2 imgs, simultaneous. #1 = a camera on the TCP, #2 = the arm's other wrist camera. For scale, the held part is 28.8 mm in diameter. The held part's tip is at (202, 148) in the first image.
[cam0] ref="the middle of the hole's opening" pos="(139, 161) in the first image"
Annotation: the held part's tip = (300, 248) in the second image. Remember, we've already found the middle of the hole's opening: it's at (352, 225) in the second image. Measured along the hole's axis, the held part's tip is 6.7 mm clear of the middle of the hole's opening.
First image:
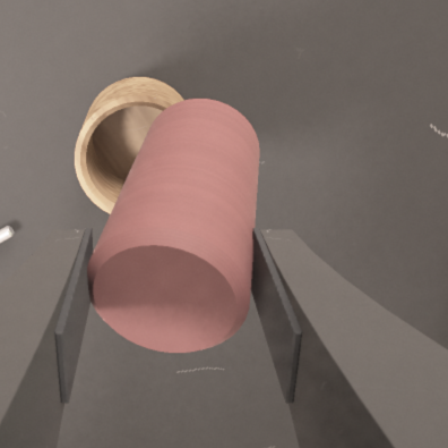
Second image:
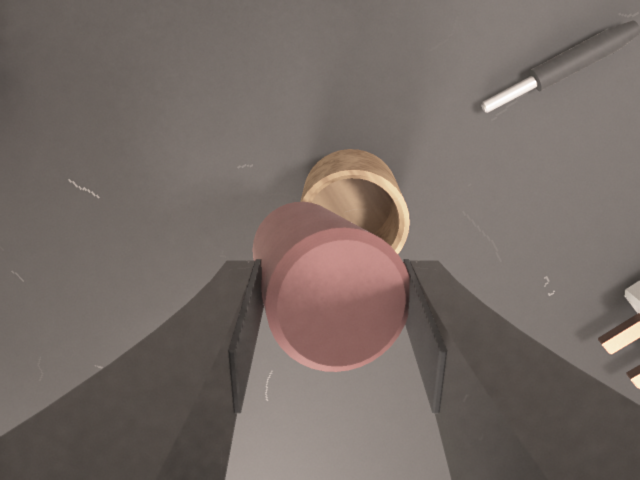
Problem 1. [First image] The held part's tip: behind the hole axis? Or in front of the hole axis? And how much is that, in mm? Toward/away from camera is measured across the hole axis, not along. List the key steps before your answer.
The first image: tip at (202, 148), hole at (139, 161)
The second image: tip at (300, 248), hole at (352, 225)
Let g be the gap along the axis, d the offset away from the first image's camera, and s the offset to the right in the first image
s ≈ 16.6 mm
In the first image it looks -3.0 mm out along the axis: 0.3 g + 0.94 d - 0.18 s = -3.0
In the second image it looks 5.7 mm out along the axis: 0.35 g - 0.93 d + 0.08 s = 5.7
Solving: g = 6.7 mm, d = -2.2 mm
So: in front, 2.2 mm
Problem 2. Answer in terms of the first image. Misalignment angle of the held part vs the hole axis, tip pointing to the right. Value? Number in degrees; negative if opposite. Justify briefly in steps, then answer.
Tip at (202, 148)
50 mm back along its center line: (169, 280)
If it were straight, that would be at (236, 232)
The difference has a component of 74.1 px to the left
At about 5.8 px/mm, that's 74.1 / 5.8 = 12.8 mm
Its back end leans asin(12.8 / 50) = 15° that way, so its tip points to the right
So: 15
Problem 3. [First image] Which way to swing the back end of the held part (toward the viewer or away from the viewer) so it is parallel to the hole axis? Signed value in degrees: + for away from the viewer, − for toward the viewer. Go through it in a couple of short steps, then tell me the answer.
Tip at (202, 148)
50 mm back along its center line: (169, 280)
If it were straight, that would be at (236, 232)
The difference has a component of 41.2 px away from the viewer
At about 5.13 px/mm, that's 41.2 / 5.13 = 8.0 mm
Its back end leans asin(8.0 / 50) = 9° that way, so its tip points toward the viewer
So: -9
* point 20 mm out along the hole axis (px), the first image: (140, 187)
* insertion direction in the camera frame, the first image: [-0.04, -0.38, 0.92]
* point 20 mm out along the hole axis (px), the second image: (354, 250)
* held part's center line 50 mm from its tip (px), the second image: (336, 296)
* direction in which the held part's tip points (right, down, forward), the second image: [-0.19, -0.17, 0.97]
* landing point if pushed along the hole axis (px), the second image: (301, 240)
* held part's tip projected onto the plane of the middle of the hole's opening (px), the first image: (199, 141)
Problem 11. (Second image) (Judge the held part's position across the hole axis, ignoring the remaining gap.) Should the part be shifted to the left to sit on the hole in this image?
No
